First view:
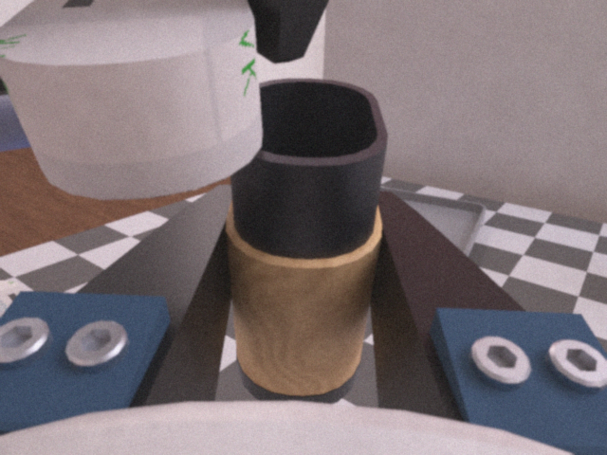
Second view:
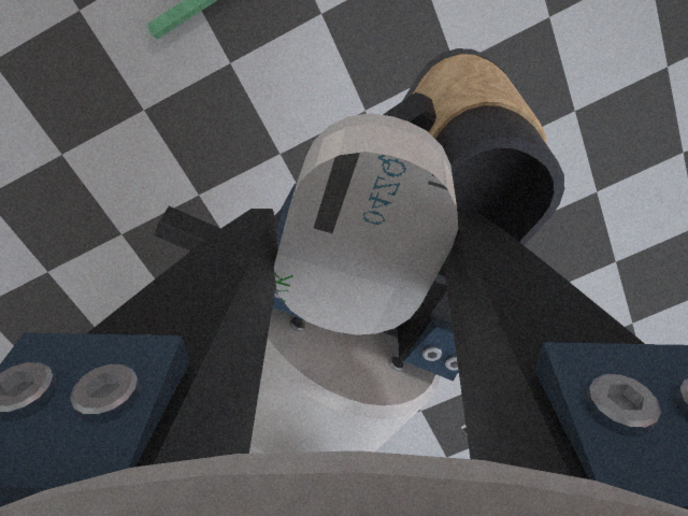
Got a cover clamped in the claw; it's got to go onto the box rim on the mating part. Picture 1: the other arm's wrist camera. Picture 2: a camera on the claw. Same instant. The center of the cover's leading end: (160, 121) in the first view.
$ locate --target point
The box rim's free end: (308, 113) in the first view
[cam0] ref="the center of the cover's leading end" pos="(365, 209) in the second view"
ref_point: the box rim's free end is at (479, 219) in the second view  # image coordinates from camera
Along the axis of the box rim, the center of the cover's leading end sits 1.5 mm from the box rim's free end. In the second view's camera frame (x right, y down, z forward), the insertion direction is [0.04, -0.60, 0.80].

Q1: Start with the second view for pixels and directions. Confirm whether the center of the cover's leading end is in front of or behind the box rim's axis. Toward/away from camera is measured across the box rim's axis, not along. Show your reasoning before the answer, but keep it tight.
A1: The second view: leading end at (365, 209), box rim at (479, 219)
The first view: leading end at (160, 121), box rim at (308, 113)
Let g be the gap along the axis, d the offset away from the second view's camera, and s the offset to the right in the second view
s ≈ -23.8 mm
In the second view it looks -9.6 mm out along the axis: 0.57 g + 0.81 d + 0.15 s = -9.6
In the first view it looks -2.1 mm out along the axis: 0.93 g - 0.27 d + 0.25 s = -2.1
Solving: g = 1.6 mm, d = -8.6 mm
So: in front

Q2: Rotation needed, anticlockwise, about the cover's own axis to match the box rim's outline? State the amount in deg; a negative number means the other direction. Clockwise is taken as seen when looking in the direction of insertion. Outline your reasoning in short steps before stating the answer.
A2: Across its leading end, its midline runs from (297, 189) to (432, 229)
Matched to the box rim, that would run from (302, 177) to (424, 240)
So it's rolled about 12° anticlockwise
So: -12

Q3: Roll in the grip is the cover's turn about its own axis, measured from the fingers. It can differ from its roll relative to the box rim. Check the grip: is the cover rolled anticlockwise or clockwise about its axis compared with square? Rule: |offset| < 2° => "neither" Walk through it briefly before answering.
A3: Across its leading end, its midline runs from (297, 189) to (432, 229)
Square in the fingers, that would run from (295, 206) to (437, 212)
So it's rolled about 17° clockwise
So: clockwise

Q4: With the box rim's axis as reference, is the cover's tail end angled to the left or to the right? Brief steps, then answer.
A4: Leading end at (365, 209)
10 mm back along its center line: (362, 237)
If it were straight, that would be at (365, 236)
The difference has a component of 3.3 px to the left
At about 4.97 px/mm, that's 3.3 / 4.97 = 0.7 mm
Its tail end leans asin(0.7 / 10) = 4° that way, so its leading end points to the right
So: left

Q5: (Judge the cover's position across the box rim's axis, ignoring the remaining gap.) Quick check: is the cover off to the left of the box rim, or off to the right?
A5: It's off to the left.

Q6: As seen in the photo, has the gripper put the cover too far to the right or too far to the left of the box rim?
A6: It has put it too far to the left.
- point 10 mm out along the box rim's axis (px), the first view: (310, 54)
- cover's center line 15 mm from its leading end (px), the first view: (137, 19)
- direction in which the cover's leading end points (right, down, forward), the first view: [0.01, 0.78, 0.63]
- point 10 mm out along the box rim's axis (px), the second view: (488, 245)
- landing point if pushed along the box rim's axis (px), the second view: (365, 206)
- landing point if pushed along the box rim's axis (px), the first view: (161, 129)

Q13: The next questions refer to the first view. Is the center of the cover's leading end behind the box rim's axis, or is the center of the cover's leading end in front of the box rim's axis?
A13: in front

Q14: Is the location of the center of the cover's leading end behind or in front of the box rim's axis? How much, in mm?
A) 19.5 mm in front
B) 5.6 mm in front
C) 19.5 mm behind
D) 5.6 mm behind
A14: B

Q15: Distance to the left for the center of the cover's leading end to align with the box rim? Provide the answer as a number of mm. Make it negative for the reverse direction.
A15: -24.6

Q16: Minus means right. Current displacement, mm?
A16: 24.6 mm
